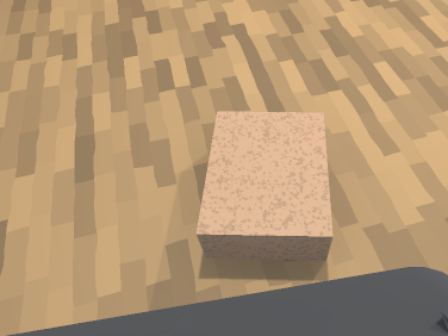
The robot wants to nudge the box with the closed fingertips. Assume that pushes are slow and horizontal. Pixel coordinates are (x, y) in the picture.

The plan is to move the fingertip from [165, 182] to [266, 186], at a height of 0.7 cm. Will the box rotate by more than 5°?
No.
